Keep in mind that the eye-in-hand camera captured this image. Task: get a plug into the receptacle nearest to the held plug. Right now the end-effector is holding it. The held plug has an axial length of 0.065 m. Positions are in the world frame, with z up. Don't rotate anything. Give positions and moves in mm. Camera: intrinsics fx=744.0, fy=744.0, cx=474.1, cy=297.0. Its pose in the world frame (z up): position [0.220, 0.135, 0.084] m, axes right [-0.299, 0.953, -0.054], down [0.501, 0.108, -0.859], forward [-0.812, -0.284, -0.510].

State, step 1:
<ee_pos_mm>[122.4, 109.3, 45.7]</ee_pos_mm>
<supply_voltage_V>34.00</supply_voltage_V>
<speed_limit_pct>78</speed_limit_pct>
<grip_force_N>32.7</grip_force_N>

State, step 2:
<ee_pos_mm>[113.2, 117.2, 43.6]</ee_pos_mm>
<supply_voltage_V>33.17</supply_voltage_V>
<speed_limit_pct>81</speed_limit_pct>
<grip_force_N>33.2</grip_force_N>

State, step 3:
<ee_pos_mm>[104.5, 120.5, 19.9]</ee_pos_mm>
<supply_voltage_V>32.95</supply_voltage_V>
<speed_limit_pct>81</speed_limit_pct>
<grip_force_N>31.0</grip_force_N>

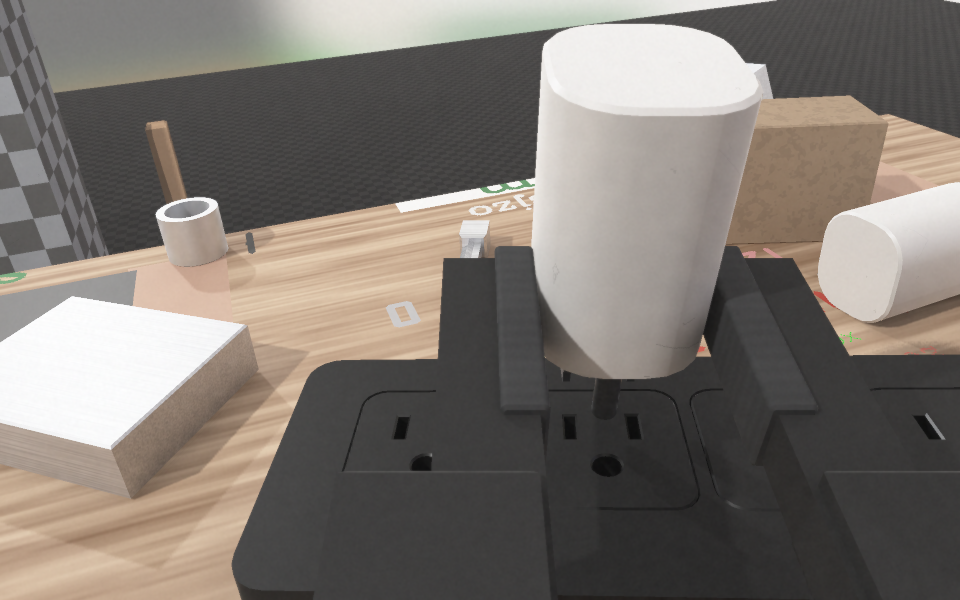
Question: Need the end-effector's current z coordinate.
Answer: 19.9 mm

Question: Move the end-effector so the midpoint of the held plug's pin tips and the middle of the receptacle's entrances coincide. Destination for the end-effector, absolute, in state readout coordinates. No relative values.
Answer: [109.4, 122.5, 10.8]

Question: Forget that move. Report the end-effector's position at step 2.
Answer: [113.2, 117.2, 43.6]
